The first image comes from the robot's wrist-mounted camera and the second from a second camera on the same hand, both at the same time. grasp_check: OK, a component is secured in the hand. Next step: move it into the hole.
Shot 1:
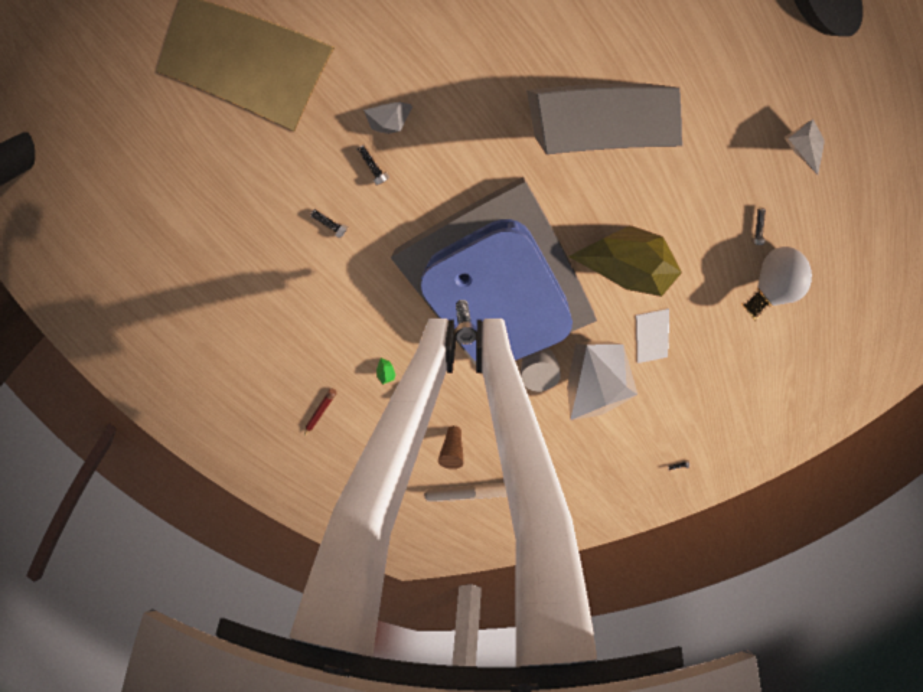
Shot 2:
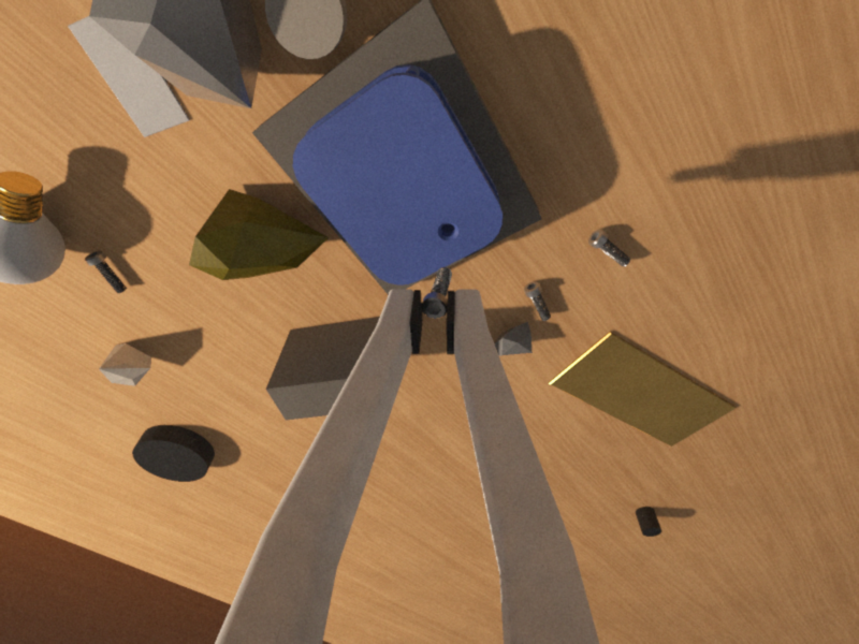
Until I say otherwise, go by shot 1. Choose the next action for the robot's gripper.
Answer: Tilt the component's tail end 9° left, pivoting on its leading end. Move the component 0.8 mm left and 3.1 mm away from the camera. Then slide it straight in.
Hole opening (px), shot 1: (463, 280)
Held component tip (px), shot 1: (461, 304)
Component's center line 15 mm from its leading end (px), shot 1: (464, 323)
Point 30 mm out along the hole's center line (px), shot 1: (458, 311)
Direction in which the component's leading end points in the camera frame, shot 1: [-0.08, -0.64, 0.76]
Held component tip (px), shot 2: (445, 273)
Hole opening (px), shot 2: (448, 231)
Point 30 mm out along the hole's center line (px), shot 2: (448, 269)
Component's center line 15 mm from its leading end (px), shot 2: (438, 294)
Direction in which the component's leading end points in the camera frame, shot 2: [0.19, -0.61, 0.77]
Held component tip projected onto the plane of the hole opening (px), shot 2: (445, 237)
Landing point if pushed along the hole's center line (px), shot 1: (465, 275)
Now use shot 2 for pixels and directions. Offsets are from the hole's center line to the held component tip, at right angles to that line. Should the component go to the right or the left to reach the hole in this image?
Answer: The right
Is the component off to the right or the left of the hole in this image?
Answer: The left
